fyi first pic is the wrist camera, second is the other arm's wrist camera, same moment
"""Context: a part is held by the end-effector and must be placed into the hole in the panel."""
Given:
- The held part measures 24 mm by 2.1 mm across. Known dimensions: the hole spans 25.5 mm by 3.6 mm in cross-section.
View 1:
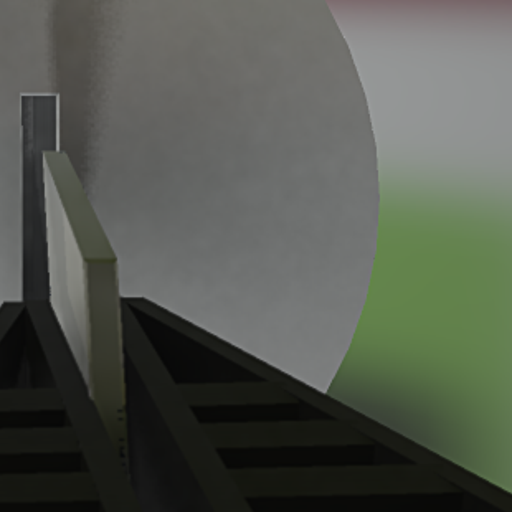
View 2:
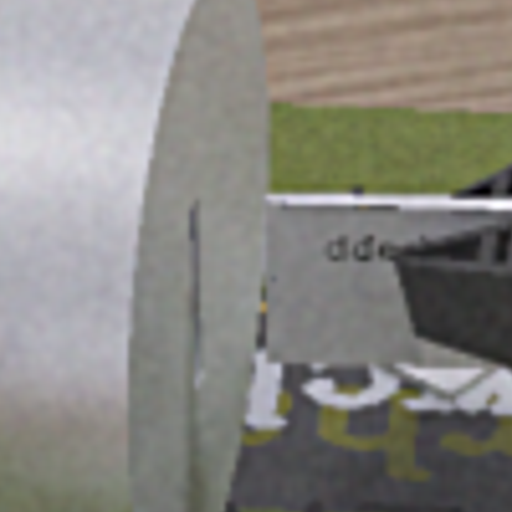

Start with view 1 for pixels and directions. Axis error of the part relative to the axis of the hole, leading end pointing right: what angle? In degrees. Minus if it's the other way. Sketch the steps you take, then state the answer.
Leading end at (60, 274)
20 mm back along its center line: (86, 366)
If it were straight, that would be at (120, 366)
The difference has a component of 33.7 px left
At about 13.56 px/mm, that's 33.7 / 13.56 = 2.5 mm
Its rear end leans asin(2.5 / 20) = 7° that way, so its leading end points right
Answer: 7

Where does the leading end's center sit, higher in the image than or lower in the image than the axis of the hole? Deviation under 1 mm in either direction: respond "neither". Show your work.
Leading end at (60, 274), hole at (39, 215)
Gap along the axis ≈ 8.9 mm
Pushed straight in, it lands at (41, 245)
Its miss has a component of 29.7 px down in the image
Scale that way ≈ 9.37 px/mm
Offset = 29.7 / 9.37 = 3.2 mm
Answer: Lower

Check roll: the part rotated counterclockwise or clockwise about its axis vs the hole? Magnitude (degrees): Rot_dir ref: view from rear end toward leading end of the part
3 degrees counterclockwise

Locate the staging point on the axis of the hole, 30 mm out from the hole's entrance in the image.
(122, 329)

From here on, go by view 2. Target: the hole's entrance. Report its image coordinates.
(196, 295)

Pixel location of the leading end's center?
(265, 280)

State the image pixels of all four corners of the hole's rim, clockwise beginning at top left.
(196, 199), (202, 372), (196, 387), (190, 213)

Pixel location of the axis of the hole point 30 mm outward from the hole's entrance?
(433, 317)

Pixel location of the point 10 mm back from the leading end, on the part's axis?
(346, 282)

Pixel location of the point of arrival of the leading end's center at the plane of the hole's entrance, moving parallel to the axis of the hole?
(195, 274)
